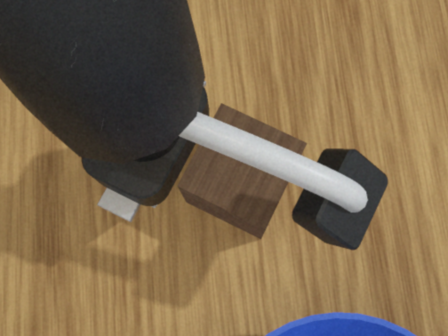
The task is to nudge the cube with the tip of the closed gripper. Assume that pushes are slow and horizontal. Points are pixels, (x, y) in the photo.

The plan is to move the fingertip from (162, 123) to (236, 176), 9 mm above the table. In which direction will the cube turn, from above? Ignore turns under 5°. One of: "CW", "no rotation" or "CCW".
no rotation
